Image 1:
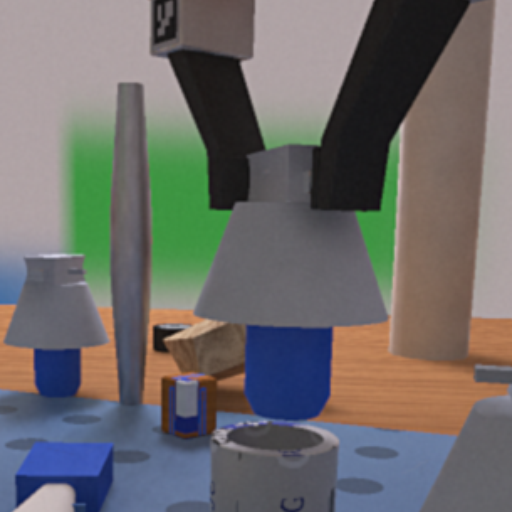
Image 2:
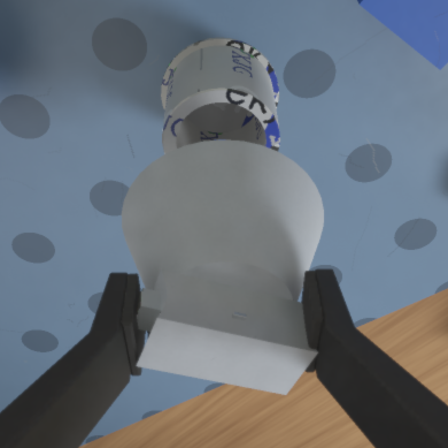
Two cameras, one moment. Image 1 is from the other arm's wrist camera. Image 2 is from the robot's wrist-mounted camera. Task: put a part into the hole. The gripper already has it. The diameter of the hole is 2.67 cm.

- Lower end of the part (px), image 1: (286,412)
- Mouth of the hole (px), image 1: (274,436)
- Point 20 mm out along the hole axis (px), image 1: (277,364)
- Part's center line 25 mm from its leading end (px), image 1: (289,321)
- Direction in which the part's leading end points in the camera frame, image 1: [-0.02, 0.98, 0.20]
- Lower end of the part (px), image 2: (221,166)
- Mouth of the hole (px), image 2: (221,142)
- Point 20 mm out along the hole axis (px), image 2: (222,183)
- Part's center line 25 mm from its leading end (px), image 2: (223,221)
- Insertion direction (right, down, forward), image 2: [-0.03, -0.68, 0.74]
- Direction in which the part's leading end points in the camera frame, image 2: [-0.03, -0.68, 0.74]
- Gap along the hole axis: 6.2 mm
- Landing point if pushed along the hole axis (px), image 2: (221,153)
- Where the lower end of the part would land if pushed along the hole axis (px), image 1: (285,434)
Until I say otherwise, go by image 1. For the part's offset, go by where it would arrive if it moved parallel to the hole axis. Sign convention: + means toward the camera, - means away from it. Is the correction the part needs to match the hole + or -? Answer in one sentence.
The correction is +.
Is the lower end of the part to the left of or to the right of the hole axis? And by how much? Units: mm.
2.9 mm right
